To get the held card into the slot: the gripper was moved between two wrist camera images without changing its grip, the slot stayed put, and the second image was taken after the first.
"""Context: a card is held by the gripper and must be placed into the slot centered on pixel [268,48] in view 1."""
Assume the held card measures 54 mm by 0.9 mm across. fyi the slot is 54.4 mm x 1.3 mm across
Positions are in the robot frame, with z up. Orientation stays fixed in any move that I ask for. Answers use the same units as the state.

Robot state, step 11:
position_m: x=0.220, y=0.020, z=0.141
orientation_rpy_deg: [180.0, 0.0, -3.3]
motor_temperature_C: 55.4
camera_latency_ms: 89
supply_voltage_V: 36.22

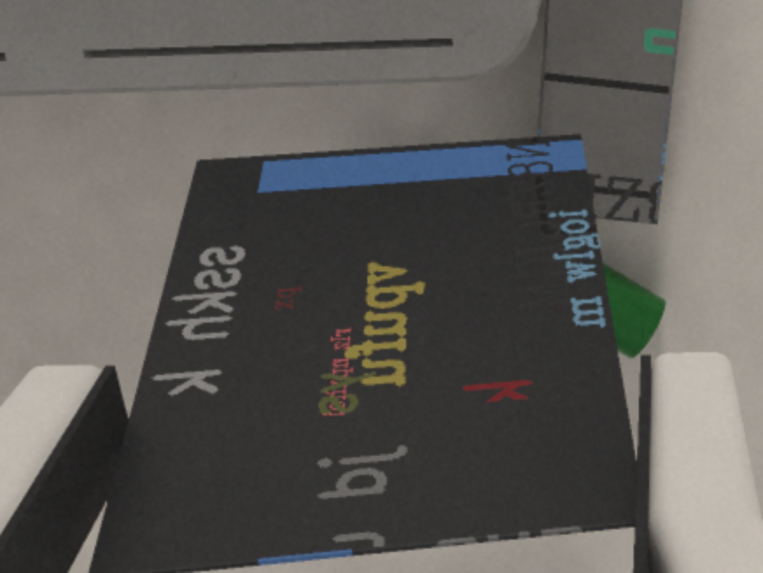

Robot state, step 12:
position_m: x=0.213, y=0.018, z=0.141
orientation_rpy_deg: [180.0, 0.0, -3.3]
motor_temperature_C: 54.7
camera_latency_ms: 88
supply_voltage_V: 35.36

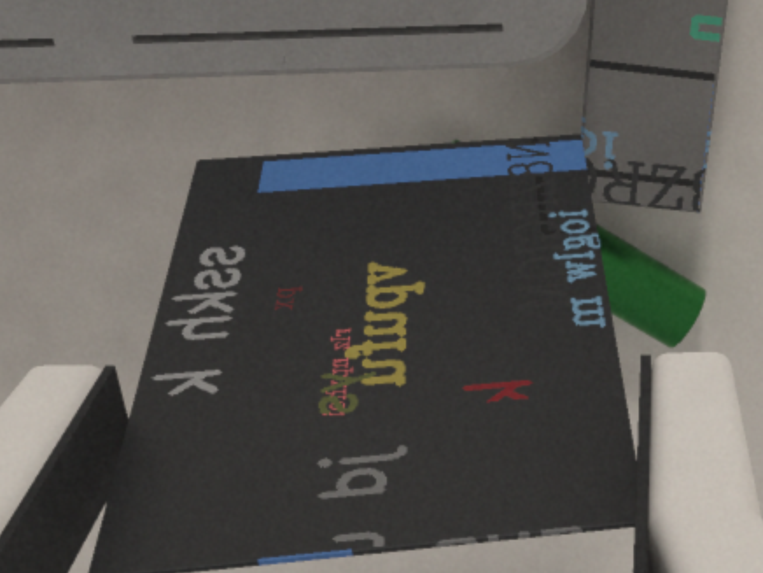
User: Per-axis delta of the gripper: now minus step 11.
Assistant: x=-0.007, y=-0.002, z=0.000
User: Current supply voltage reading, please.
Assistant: 35.36 V
